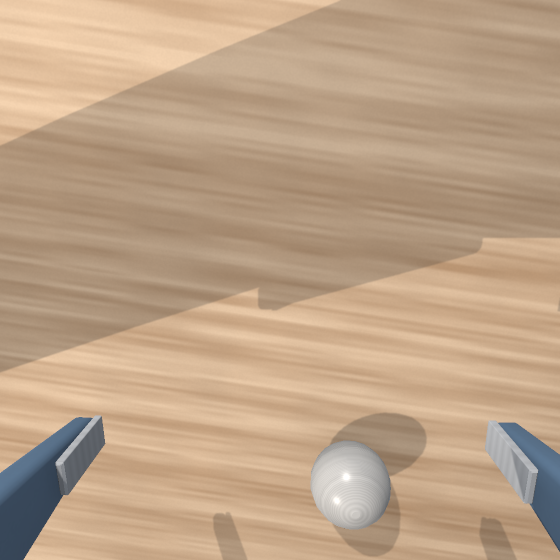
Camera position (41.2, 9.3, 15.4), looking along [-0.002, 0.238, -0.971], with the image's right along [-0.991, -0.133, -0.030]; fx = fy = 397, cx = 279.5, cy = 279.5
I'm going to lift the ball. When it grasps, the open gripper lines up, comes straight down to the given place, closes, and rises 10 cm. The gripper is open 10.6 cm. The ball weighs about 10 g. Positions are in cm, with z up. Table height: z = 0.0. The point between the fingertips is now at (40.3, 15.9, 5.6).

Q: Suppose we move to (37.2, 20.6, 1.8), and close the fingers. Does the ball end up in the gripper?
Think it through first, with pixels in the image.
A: Open fingertips: (219, 484) and (486, 489)
Their height above the table: 1.8 cm
Way in: clear.
The fingers overlap it by 1.4 cm from their tips.
Width at the pads: 3.0 cm
Once gripped, the pads press on it about 10° from head-on.
Weight: about 10 g
Center of mass: (349, 483), 0.0 cm horizontally from the middle of where it's gripped
The pads can hold that.
Answer: Yes.

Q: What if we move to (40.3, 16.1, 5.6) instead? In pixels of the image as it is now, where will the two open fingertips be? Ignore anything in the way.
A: (104, 434) and (484, 439)
